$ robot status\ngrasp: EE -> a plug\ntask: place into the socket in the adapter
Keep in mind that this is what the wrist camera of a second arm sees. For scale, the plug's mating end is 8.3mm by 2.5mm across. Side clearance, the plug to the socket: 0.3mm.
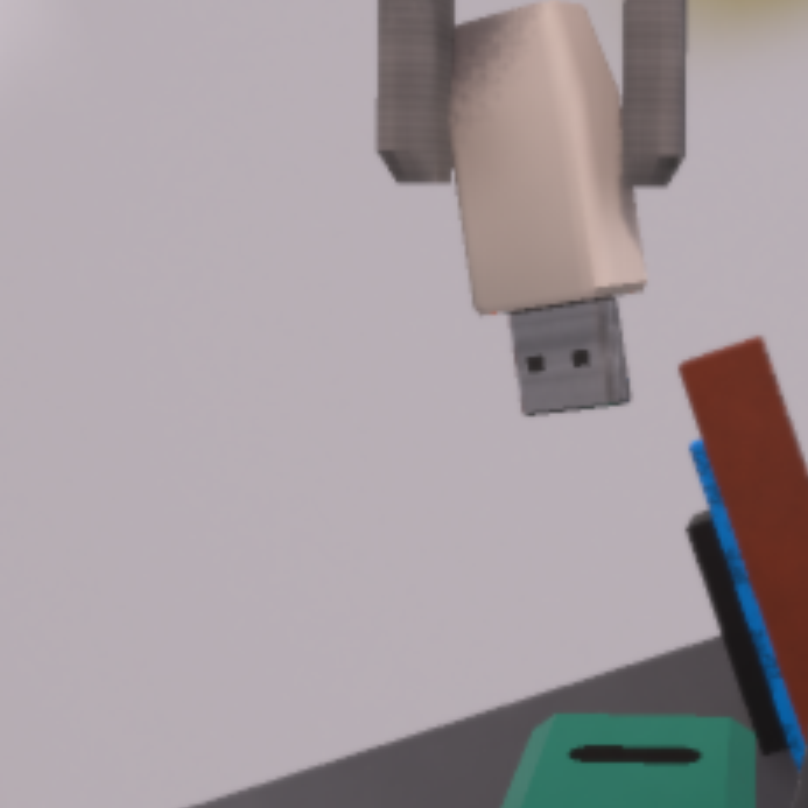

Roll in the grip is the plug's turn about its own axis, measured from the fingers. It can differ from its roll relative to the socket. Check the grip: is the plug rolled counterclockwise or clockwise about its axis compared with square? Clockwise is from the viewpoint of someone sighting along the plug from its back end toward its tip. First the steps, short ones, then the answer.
Across its tip, its midline runs from [527, 415] to [628, 403]
Square in the fingers, that would run from [514, 418] to [638, 400]
So it's rolled about 29° clockwise
Answer: clockwise
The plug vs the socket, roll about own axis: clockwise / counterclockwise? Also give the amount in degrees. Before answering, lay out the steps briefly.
Across its tip, its midline runs from [527, 415] to [628, 403]
Matched to the socket, that would run from [515, 418] to [638, 400]
So it's rolled about 29° clockwise
Answer: clockwise, 29°
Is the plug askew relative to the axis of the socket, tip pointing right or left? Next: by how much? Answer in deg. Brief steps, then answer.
Tip at [576, 409]
20 mm back along its center line: [533, 108]
If it were straight, that would be at [580, 103]
The difference has a component of 48.3 px left
At about 15.35 px/mm, that's 48.3 / 15.35 = 3.1 mm
Its back end leans asin(3.1 / 20) = 9° that way, so its tip points right
Answer: right, 9°
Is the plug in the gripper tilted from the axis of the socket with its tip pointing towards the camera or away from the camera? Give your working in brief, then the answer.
If it were straight, the plug would be seen about 82° from end-on
It's seen about 87° from end-on
Its back end leans 87 - 82 = 5° away from the camera, so its tip points towards the camera
Answer: towards
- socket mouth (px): [635, 754]
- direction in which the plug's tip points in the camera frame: [0.15, 0.99, -0.04]
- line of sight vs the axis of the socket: 69°
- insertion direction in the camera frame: [-0.02, 1.00, 0.04]
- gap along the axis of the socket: 22.8 mm
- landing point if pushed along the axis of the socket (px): [572, 752]
